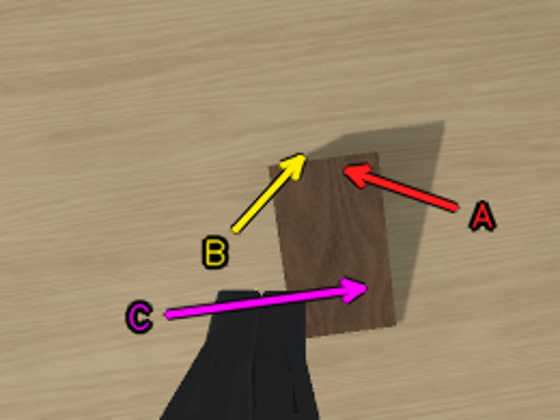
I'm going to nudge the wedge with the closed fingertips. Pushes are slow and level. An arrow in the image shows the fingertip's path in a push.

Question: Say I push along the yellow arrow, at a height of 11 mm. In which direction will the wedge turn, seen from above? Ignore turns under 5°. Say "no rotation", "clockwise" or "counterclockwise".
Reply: clockwise
